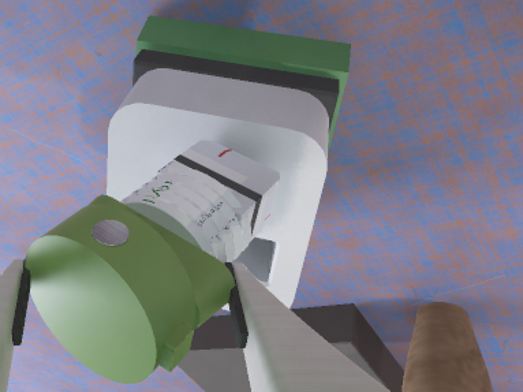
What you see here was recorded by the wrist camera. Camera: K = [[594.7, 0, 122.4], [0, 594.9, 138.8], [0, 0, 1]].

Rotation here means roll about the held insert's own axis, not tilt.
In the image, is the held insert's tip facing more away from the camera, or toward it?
Away

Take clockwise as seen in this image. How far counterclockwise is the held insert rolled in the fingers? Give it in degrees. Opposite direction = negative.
-3.6

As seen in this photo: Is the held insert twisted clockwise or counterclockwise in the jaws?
Clockwise
